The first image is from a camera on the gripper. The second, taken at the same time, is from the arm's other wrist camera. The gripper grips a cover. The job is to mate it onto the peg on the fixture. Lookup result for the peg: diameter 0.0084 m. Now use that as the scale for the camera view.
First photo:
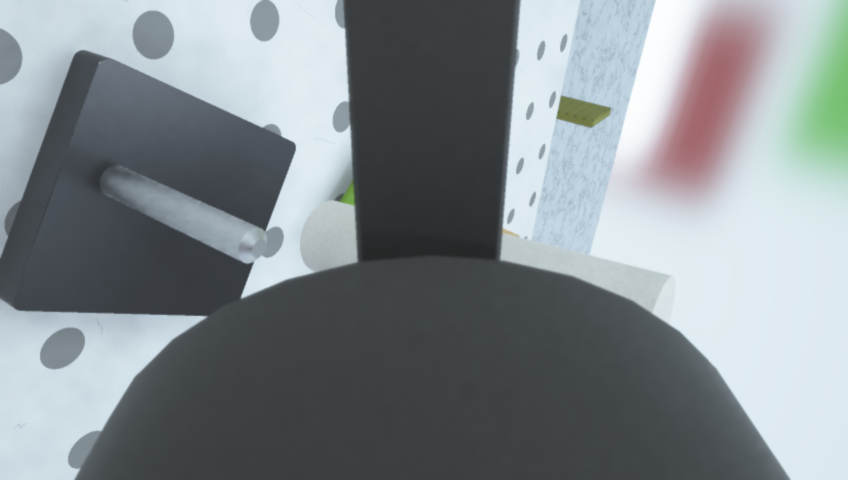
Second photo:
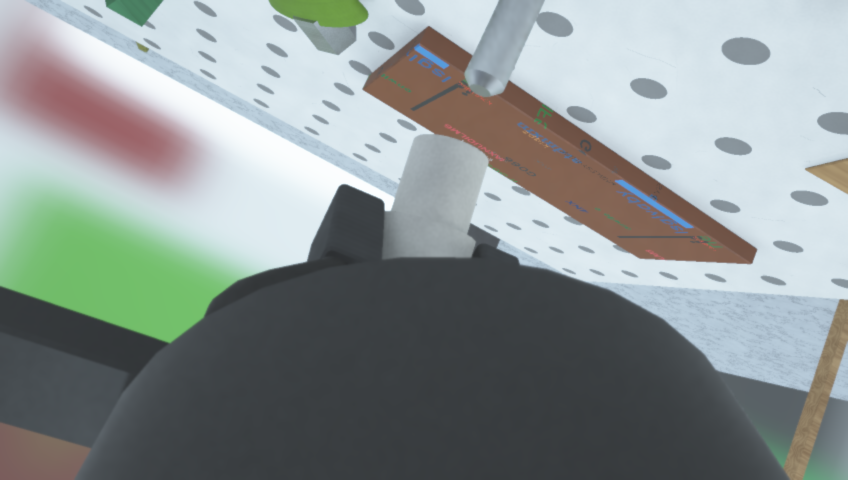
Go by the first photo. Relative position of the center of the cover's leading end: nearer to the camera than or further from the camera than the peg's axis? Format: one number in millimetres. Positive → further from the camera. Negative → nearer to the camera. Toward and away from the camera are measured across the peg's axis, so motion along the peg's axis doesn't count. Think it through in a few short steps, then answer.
The first photo: leading end at (325, 236), peg at (259, 248)
The second photo: leading end at (451, 150), peg at (480, 90)
Let g be the gap along the axis, d the offset away from the first photo's camera, and s the offset downward in the first photo
s ≈ -8.4 mm
In the first photo it looks 11.6 mm out along the axis: 0.78 g + 0.63 d + 0.02 s = 11.6
In the second photo it looks -0.2 mm across the axis (right is positive): -0.8 d - 0.59 s = -0.2
Solving: g = 9.9 mm, d = 6.4 mm
=> 6.4
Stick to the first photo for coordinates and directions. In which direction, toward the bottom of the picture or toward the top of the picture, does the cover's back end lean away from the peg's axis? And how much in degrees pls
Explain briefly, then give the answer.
Leading end at (325, 236)
10 mm back along its center line: (359, 246)
If it were straight, that would be at (360, 251)
The difference has a component of 3.7 px toward the top of the picture
At about 4.64 px/mm, that's 3.7 / 4.64 = 0.8 mm
Its back end leans asin(0.8 / 10) = 5° that way, so its leading end points toward the bottom of the picture
=> 5 degrees up
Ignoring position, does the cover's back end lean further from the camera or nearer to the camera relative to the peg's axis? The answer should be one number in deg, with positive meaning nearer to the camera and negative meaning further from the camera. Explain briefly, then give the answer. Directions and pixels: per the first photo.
If it were straight, the cover would be seen about 56° from end-on
It's seen about 50° from end-on
Its back end leans 56 - 50 = 6° nearer to the camera, so its leading end points further from the camera
=> 6
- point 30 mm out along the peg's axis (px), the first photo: (368, 299)
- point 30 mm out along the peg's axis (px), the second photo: (415, 228)
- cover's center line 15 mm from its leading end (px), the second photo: (430, 217)
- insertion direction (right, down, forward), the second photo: [0.41, -0.90, 0.16]
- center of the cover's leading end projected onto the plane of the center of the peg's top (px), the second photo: (470, 109)
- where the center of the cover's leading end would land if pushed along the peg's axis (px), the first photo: (292, 222)
